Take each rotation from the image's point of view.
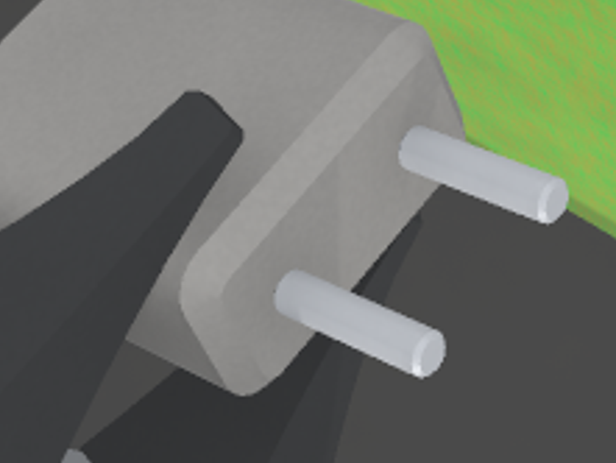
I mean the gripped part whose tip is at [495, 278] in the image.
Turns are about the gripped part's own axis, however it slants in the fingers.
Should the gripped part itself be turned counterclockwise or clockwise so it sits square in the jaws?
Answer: Counterclockwise
